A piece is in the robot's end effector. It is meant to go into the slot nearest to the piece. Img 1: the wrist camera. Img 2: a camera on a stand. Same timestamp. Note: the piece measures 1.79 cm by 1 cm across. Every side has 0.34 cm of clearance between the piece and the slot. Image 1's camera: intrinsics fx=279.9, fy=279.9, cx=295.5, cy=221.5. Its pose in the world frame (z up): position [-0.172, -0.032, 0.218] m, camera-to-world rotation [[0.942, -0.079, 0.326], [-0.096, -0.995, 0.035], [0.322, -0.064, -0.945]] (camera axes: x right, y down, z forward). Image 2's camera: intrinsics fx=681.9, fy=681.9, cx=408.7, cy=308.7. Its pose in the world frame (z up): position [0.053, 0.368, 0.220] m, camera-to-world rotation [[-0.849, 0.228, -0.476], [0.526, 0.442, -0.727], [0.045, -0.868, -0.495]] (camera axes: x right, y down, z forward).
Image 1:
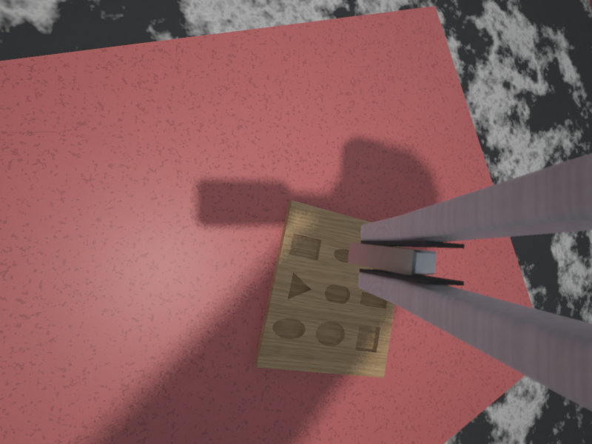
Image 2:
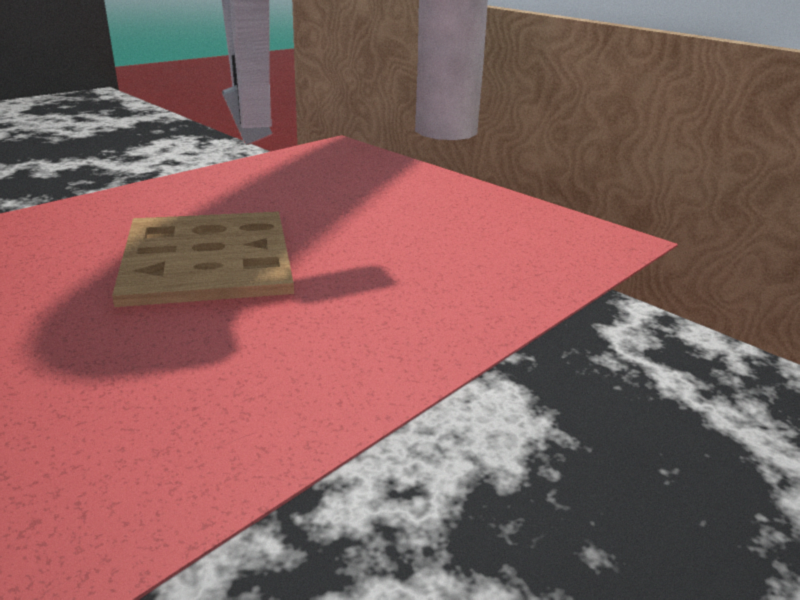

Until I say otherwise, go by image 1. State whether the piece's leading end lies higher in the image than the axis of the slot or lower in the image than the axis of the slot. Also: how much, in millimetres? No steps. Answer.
1.5 mm lower

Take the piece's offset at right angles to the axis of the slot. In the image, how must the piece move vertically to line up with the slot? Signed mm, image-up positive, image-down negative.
+1.5 mm

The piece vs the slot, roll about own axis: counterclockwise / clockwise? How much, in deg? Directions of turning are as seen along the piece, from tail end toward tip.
8° counterclockwise

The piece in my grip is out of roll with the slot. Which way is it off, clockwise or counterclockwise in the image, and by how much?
Counterclockwise, by 8°.

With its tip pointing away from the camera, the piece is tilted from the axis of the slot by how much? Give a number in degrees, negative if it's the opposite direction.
-19

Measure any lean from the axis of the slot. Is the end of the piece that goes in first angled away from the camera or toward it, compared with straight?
toward

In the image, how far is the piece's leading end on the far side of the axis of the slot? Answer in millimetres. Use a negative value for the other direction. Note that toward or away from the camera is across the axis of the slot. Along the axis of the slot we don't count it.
-3.9

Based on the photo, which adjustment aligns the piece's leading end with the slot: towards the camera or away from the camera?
away

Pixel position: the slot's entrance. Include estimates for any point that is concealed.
(305, 247)

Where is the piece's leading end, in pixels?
(359, 253)

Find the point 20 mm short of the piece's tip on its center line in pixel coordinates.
(394, 258)

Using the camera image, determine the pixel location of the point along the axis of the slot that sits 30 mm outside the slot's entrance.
(320, 247)

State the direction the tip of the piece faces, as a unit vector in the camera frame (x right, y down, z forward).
[-0.61, -0.03, 0.79]

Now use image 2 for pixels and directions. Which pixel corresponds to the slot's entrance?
(261, 262)

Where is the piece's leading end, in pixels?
(258, 138)

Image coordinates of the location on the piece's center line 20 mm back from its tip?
(245, 109)

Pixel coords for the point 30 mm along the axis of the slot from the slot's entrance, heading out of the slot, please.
(258, 222)

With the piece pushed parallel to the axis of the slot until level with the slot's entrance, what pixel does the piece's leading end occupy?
(266, 261)

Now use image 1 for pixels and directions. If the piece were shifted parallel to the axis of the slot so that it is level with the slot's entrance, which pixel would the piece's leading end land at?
(300, 248)

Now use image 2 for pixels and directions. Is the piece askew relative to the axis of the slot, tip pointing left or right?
right

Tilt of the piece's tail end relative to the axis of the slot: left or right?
left
